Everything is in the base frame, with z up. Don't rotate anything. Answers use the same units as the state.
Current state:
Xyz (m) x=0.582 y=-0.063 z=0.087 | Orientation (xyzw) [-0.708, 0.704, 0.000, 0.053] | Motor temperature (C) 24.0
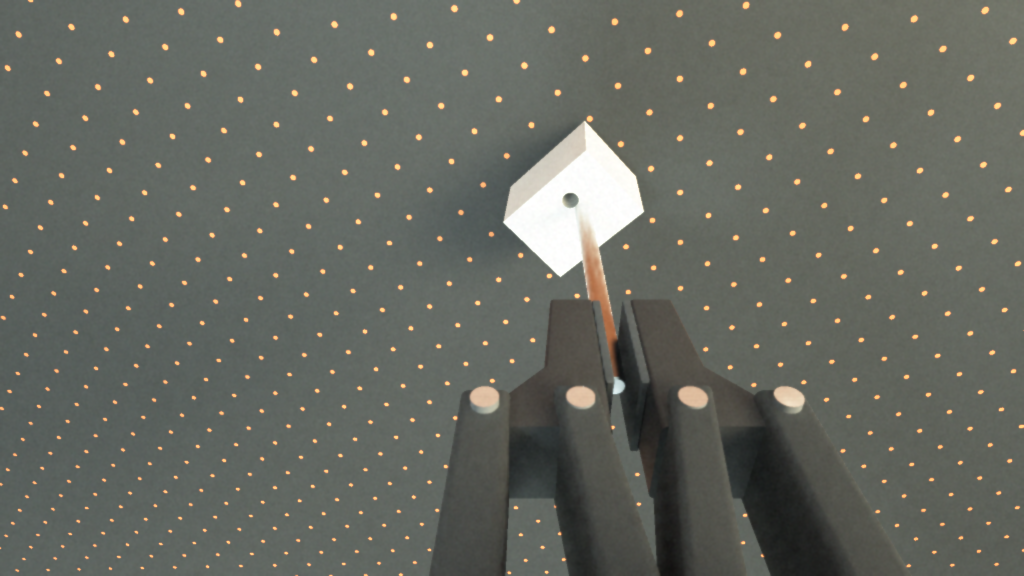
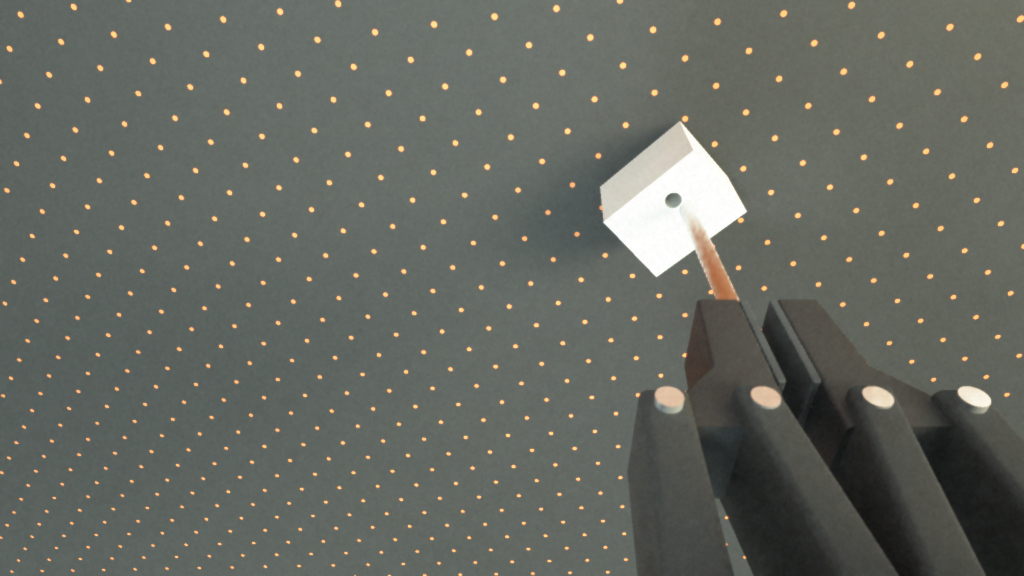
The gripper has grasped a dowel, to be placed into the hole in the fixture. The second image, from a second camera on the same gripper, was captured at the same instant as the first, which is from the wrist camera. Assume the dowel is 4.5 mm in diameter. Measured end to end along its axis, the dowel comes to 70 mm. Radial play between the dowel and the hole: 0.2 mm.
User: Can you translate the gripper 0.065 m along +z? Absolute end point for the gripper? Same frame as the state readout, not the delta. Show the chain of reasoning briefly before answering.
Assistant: Now at x=0.582 y=-0.063 z=0.087
Move by x=0.000 y=0.000 z=0.065
x: 0.582 + 0.000 = 0.582
y: -0.063 + 0.000 = -0.063
z: 0.087 + 0.065 = 0.152
Answer: x=0.582 y=-0.063 z=0.152
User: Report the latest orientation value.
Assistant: [-0.708, 0.704, 0.000, 0.053]
